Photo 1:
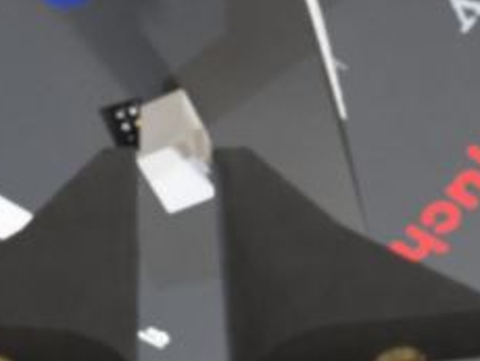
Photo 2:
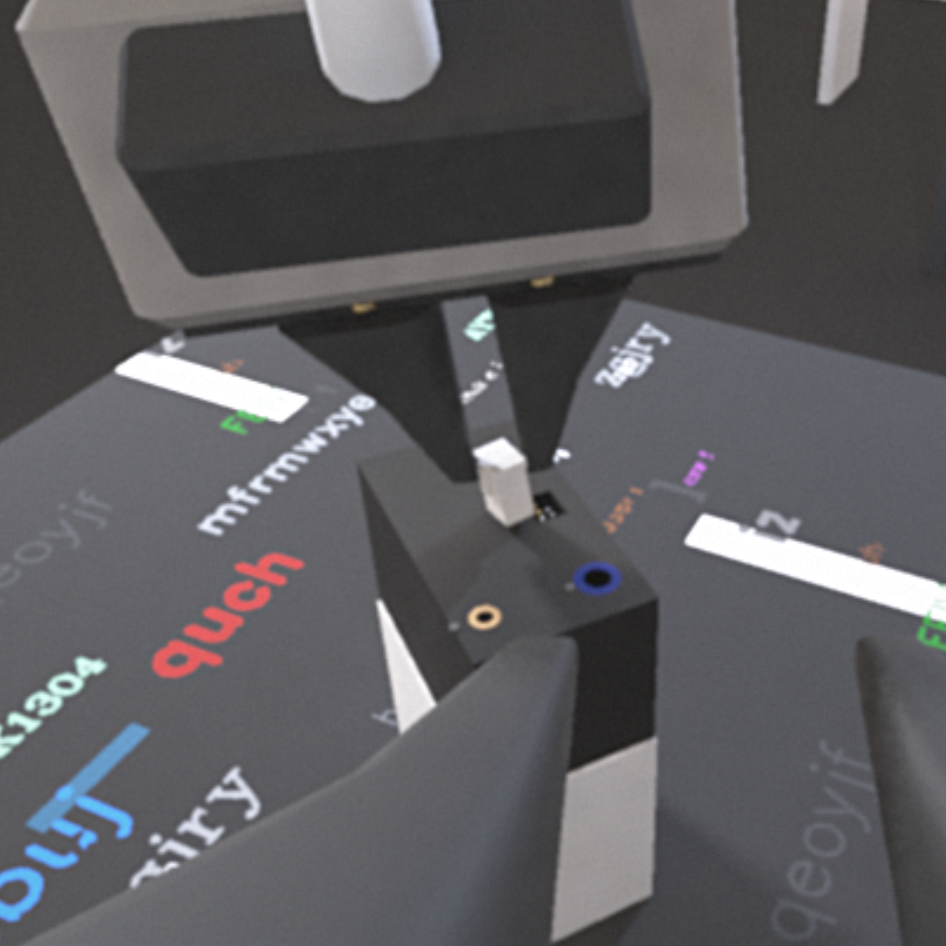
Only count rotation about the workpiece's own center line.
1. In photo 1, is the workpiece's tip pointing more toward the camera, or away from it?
Away
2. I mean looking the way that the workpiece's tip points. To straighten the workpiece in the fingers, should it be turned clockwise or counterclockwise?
Clockwise
